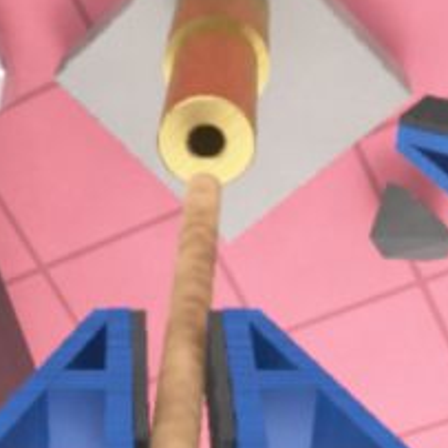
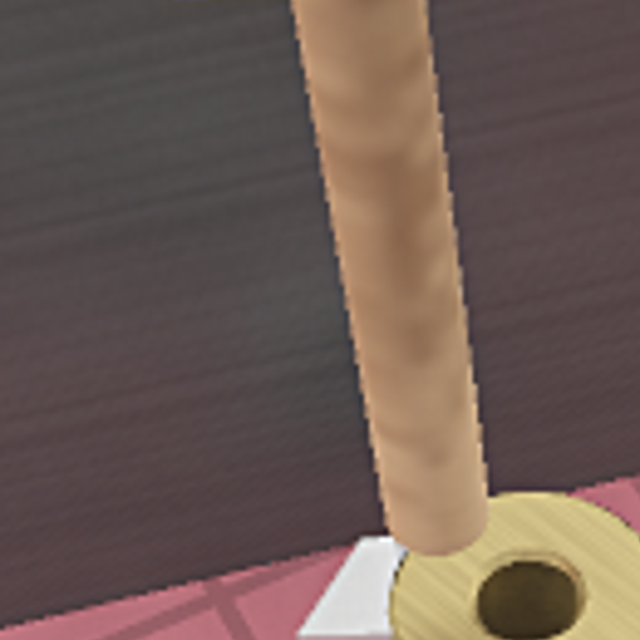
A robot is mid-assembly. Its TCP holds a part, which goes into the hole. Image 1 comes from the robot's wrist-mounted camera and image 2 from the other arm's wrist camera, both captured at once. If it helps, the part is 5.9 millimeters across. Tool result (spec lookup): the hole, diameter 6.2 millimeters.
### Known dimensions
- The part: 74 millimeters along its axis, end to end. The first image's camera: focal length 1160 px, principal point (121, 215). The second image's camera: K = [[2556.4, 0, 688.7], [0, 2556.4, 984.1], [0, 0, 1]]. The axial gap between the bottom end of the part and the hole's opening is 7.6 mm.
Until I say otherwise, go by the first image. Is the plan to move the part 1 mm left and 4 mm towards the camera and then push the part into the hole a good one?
Yes. It's already straight, so go ahead.
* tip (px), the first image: (204, 188)
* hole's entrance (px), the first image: (206, 143)
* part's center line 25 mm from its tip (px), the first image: (195, 266)
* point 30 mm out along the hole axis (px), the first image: (195, 230)
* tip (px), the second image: (438, 516)
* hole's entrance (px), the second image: (526, 595)
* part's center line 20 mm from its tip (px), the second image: (398, 255)
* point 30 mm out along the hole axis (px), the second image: (483, 214)
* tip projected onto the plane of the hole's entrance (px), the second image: (451, 599)
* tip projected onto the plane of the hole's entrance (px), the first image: (206, 167)
